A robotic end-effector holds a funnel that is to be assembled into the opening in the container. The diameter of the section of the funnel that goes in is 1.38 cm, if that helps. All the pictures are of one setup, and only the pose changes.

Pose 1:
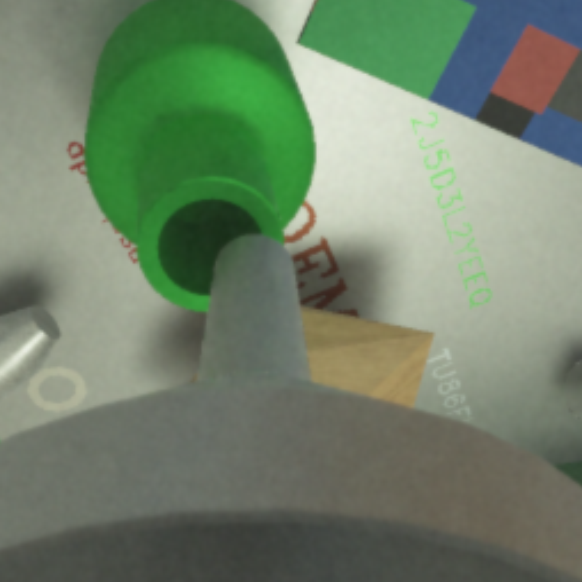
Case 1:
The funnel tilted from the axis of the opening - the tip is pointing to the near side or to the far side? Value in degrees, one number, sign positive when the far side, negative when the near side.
+1

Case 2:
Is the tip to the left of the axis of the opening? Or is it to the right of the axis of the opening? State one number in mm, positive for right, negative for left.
+6
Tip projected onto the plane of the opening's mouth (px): [250, 250]

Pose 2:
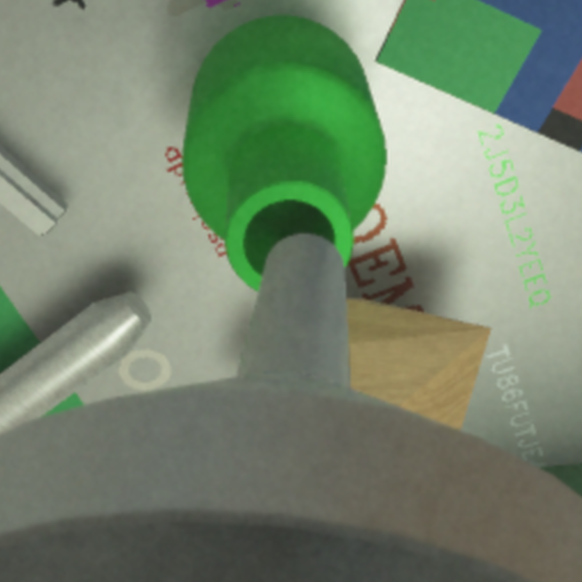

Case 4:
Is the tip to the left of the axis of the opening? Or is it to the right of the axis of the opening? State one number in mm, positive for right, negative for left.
+2
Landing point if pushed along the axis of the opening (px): [298, 197]

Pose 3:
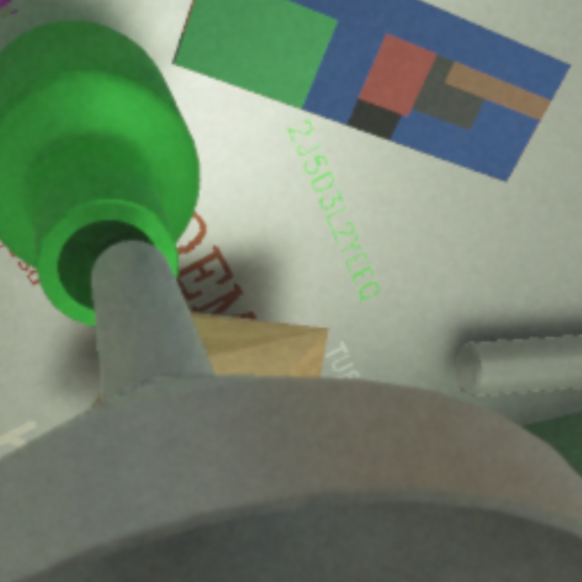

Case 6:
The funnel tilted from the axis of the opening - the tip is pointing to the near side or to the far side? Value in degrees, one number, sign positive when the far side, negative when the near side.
0

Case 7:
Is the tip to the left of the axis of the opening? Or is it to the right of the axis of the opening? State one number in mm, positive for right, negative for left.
+3
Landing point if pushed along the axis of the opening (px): [122, 239]

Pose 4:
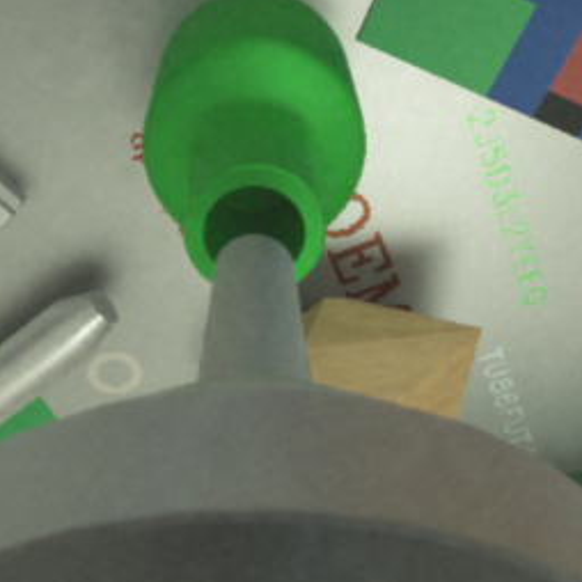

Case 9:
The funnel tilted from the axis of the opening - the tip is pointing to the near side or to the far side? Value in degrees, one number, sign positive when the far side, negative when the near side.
0

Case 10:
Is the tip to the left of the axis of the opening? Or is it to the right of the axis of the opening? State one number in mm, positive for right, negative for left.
0
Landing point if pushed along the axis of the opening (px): [254, 234]

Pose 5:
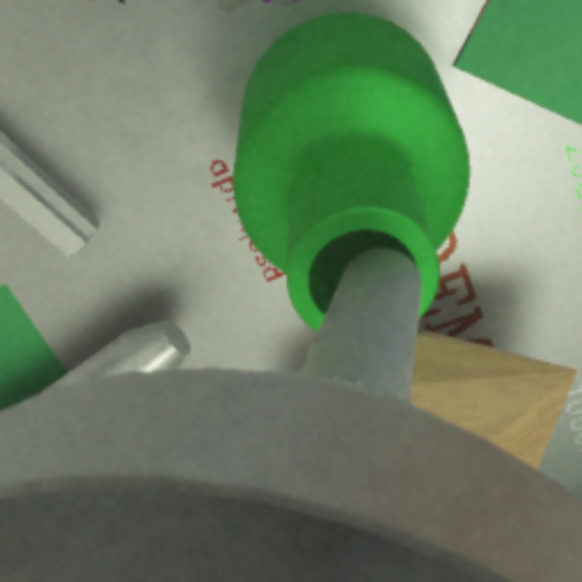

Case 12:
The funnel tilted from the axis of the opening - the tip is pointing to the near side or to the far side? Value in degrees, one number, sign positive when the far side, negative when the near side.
+4

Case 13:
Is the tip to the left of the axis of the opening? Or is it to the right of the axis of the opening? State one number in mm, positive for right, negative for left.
+3
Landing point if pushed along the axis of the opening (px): [381, 280]
